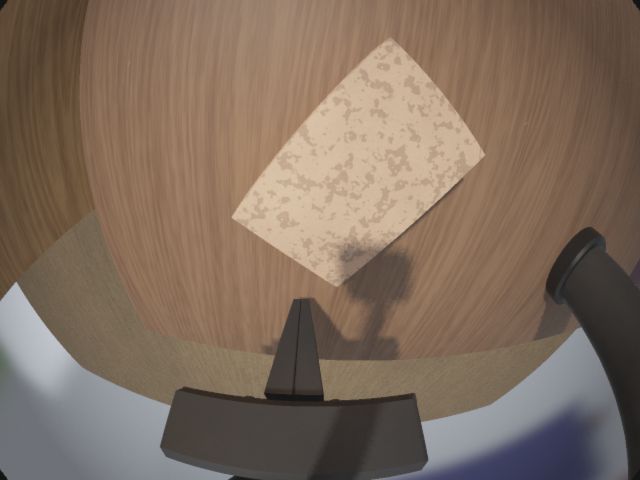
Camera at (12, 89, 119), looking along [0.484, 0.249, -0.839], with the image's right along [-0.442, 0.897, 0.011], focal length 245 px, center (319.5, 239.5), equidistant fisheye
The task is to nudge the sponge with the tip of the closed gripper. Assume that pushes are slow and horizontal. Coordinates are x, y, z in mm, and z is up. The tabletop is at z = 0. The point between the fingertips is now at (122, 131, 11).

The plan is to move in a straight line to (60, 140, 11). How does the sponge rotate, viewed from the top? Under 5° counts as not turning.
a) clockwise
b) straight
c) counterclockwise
c

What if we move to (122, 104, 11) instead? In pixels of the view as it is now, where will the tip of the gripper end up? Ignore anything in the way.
(262, 288)

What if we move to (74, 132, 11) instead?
(338, 247)

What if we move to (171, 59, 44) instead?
(173, 343)

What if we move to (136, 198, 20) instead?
(375, 345)
